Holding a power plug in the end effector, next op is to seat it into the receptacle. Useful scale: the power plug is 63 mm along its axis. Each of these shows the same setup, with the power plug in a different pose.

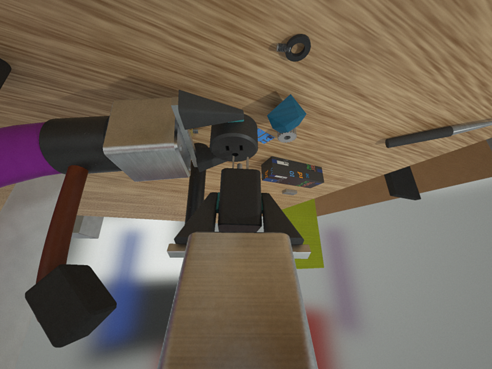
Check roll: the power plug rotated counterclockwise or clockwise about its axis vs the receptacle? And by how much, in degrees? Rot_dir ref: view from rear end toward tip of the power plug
7.5 degrees clockwise
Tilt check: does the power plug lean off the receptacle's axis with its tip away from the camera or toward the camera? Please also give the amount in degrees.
0.1 degrees away
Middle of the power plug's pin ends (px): (240, 161)

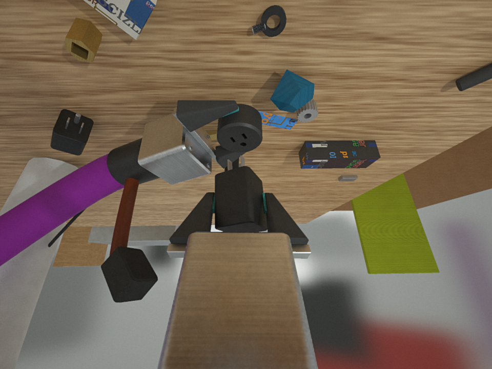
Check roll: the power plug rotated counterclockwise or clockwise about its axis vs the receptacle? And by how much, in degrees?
0.6 degrees clockwise
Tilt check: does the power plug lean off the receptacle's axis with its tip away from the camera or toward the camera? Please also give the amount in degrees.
0.5 degrees away
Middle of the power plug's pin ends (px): (238, 161)

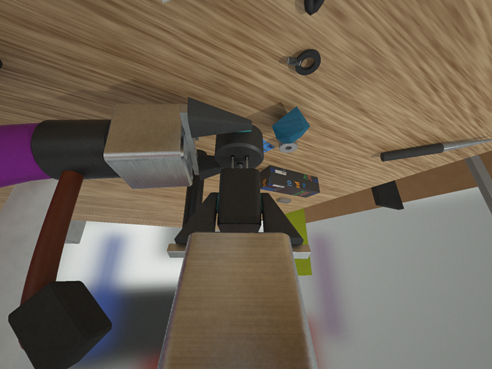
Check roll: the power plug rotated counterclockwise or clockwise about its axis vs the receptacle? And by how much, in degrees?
0.0 degrees
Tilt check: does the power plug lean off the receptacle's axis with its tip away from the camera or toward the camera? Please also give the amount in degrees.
0.1 degrees toward
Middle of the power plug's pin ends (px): (239, 161)

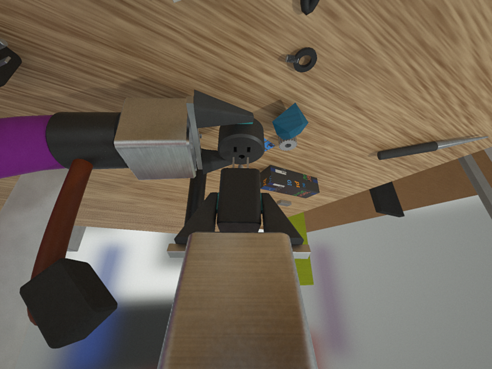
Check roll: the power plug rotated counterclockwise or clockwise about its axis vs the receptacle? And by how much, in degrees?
0.0 degrees
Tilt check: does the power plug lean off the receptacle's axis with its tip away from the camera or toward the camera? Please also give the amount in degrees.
1.2 degrees toward
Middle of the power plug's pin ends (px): (240, 162)

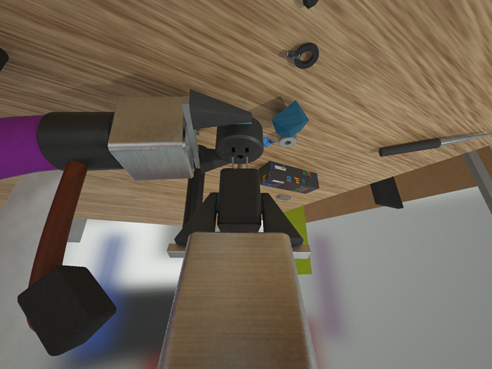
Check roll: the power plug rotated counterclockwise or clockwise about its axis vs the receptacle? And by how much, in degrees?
0.0 degrees
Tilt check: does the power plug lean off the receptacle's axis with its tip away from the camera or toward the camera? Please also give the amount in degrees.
0.0 degrees
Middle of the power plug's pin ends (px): (239, 161)

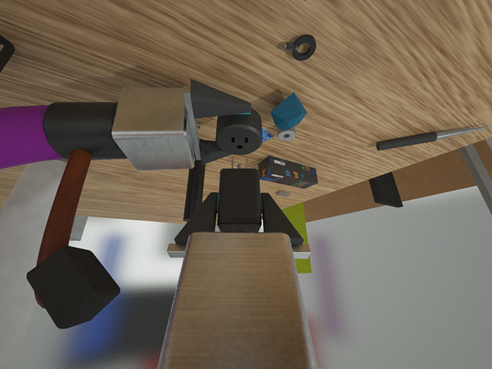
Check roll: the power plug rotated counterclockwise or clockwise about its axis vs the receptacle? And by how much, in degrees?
0.0 degrees
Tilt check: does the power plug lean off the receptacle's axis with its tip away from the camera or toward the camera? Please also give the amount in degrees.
0.0 degrees
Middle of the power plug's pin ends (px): (239, 161)

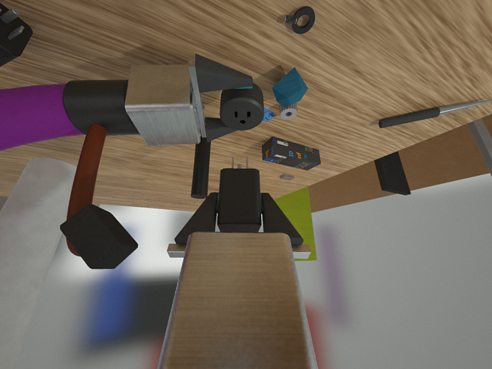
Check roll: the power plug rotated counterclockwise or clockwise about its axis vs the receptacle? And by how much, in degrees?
1.8 degrees clockwise
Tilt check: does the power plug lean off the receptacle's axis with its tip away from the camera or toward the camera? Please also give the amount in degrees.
2.6 degrees away
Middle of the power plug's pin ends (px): (239, 161)
